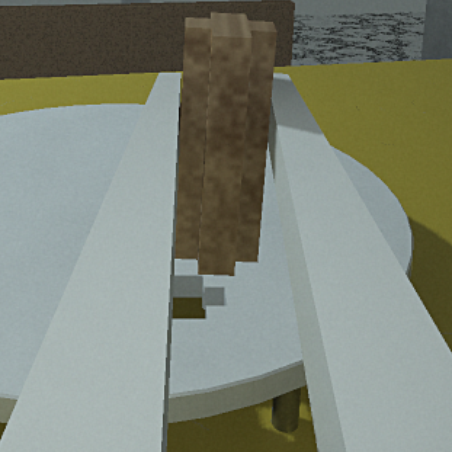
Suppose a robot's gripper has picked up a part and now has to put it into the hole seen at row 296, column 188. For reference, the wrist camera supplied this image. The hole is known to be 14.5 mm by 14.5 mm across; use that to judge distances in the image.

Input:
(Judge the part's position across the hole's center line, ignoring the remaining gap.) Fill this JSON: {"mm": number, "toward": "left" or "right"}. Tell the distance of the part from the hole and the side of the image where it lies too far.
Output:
{"mm": 4.5, "toward": "right"}
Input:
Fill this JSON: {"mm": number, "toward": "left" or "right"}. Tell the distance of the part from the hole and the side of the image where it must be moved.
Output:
{"mm": 4.5, "toward": "left"}
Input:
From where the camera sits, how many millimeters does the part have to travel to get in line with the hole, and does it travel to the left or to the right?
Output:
4.5 mm, to the left
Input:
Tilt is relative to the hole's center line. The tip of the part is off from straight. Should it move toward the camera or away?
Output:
toward
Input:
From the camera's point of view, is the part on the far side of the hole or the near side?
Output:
The near side
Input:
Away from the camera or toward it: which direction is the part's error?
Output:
Toward the camera.
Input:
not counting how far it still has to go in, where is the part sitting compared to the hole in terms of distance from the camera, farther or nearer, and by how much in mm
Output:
nearer, 13.3 mm
